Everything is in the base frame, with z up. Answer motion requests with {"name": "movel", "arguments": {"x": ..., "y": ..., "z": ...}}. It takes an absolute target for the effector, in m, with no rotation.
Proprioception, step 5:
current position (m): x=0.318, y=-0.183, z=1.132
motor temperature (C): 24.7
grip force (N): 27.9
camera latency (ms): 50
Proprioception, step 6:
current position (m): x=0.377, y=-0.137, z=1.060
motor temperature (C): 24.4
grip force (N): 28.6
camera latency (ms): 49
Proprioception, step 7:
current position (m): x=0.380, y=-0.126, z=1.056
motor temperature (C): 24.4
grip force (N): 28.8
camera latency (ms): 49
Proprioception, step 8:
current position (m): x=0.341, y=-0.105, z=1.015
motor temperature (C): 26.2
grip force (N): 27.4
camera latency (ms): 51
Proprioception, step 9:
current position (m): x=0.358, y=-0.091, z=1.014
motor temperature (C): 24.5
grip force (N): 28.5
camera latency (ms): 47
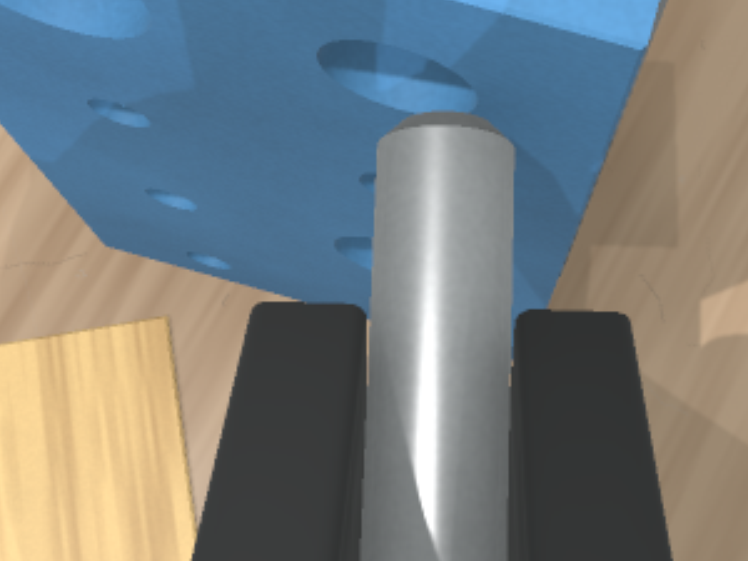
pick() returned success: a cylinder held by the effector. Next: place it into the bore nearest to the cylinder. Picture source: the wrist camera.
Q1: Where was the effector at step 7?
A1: x=0.380, y=-0.126, z=1.056
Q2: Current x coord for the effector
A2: 0.358
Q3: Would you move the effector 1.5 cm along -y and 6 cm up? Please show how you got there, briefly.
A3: Now at x=0.358, y=-0.091, z=1.014
Move by x=0.000, y=-0.015, z=0.060
x: 0.358 + 0.000 = 0.358
y: -0.091 - 0.015 = -0.106
z: 1.014 + 0.060 = 1.074
Answer: {"name": "movel", "arguments": {"x": 0.358, "y": -0.106, "z": 1.074}}
